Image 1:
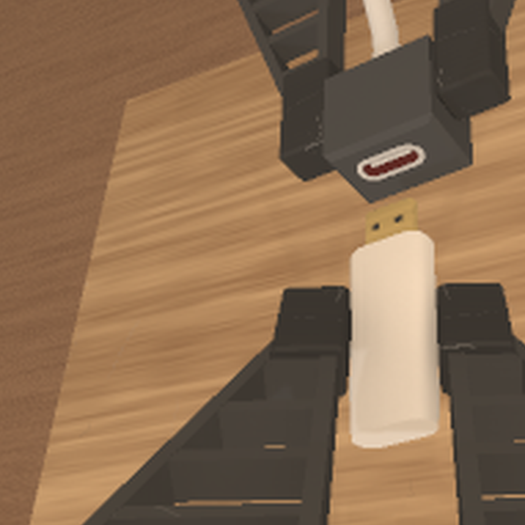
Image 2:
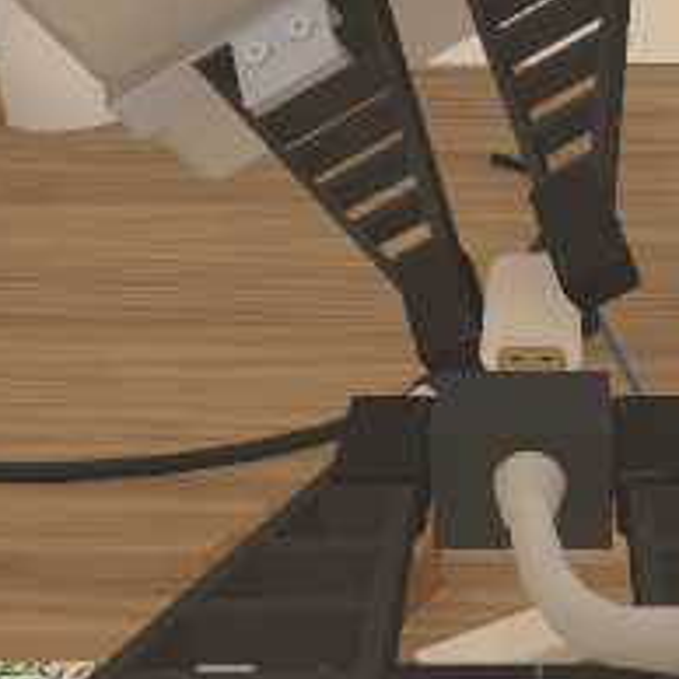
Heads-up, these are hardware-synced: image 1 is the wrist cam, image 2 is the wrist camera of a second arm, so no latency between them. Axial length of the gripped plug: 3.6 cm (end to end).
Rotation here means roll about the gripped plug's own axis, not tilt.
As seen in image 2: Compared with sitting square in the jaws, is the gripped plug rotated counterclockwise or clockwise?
Clockwise
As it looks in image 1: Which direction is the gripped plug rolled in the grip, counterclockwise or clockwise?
Counterclockwise
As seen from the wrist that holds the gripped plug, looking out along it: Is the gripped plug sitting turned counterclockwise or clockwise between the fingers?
Counterclockwise
